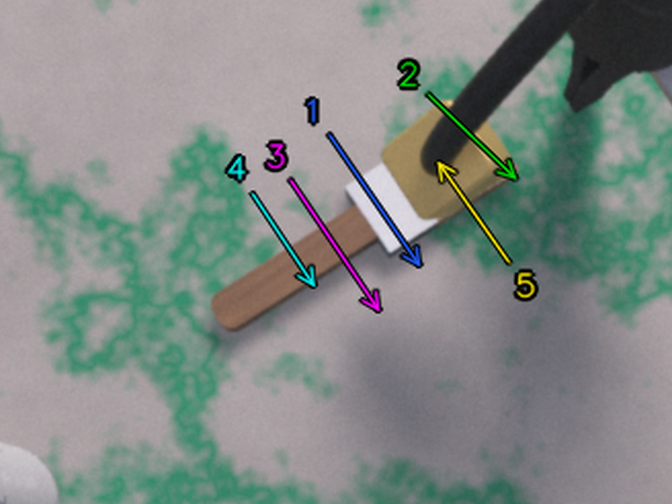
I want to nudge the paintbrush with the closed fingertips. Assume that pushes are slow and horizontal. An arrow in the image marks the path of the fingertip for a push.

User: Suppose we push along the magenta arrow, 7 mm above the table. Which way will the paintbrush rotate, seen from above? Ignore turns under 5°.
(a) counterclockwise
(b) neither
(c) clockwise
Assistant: a
